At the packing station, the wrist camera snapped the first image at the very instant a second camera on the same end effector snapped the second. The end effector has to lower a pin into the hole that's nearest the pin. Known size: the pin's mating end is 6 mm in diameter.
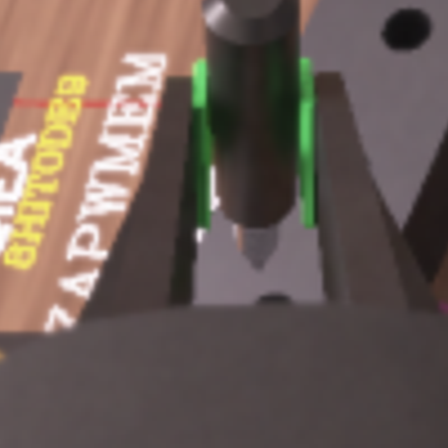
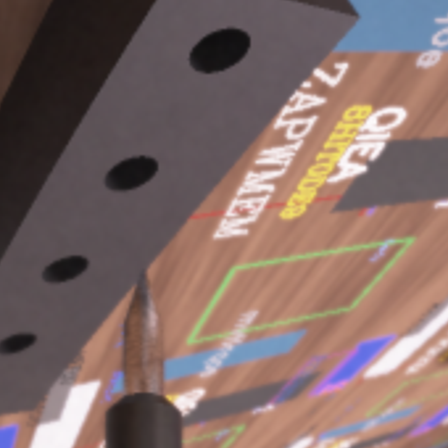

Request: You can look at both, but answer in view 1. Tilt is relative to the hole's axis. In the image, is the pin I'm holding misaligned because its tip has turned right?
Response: No
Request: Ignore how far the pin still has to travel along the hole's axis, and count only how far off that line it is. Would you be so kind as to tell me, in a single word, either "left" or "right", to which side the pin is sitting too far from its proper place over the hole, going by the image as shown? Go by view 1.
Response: right
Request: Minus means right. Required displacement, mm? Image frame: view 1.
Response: 3.7 mm
